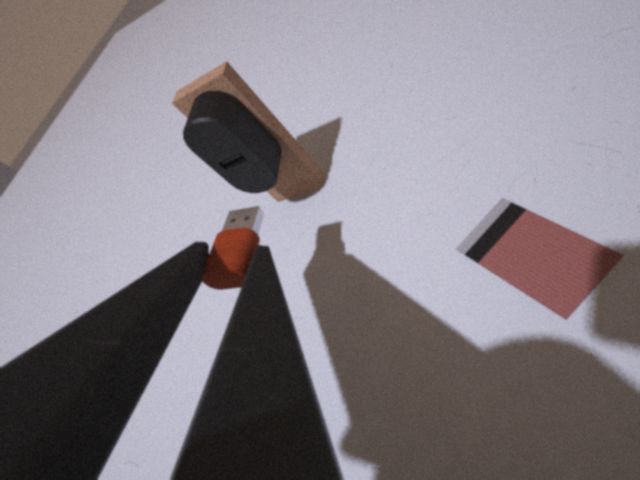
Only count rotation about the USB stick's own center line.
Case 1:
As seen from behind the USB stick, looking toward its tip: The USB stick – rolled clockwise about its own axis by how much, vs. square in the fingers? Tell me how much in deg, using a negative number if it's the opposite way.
-22
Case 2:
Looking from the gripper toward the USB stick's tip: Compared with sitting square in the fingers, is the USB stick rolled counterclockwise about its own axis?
yes
